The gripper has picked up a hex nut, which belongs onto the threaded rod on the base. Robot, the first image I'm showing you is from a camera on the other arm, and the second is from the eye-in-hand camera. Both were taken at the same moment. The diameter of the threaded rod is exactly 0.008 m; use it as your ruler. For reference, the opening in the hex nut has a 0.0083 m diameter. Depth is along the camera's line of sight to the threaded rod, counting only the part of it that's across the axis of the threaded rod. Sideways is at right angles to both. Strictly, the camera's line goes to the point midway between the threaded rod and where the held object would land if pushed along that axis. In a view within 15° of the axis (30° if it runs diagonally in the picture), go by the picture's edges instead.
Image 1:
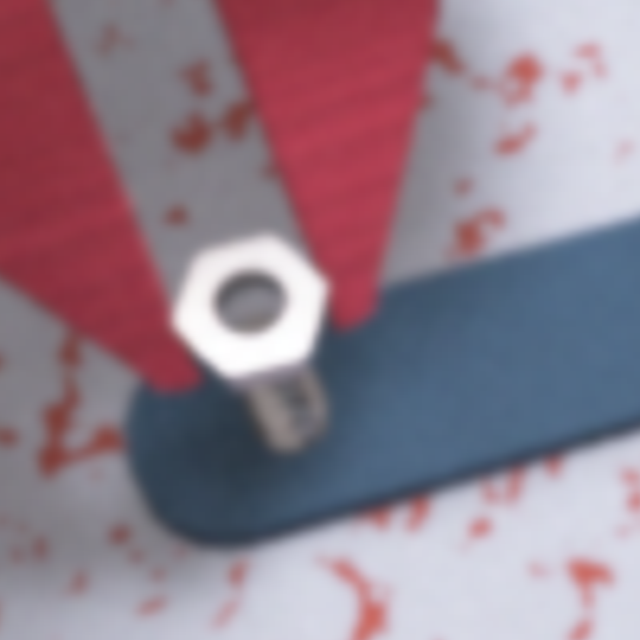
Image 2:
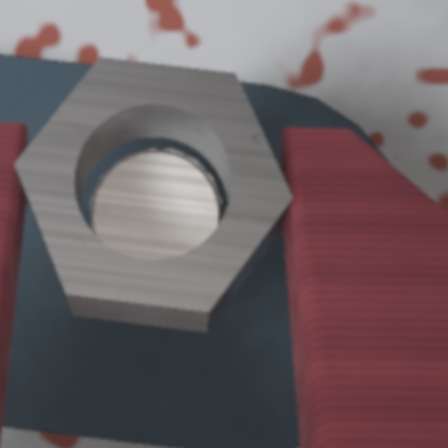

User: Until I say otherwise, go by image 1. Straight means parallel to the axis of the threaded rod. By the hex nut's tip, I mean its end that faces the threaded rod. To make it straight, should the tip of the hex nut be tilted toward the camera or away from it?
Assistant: The tip should be tilted 8° toward the camera.
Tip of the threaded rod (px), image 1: (262,343)
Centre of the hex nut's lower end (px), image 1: (257,326)
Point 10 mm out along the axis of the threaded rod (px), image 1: (246,300)
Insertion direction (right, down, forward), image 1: [-0.08, 0.48, 0.87]
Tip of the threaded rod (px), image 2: (155,215)
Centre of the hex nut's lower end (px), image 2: (154,209)
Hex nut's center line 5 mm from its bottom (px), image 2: (153,188)
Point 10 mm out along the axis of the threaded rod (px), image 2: (156,199)
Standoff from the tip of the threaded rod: 4.0 mm
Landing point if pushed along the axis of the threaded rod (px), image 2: (154,215)
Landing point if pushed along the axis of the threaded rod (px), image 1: (263,342)
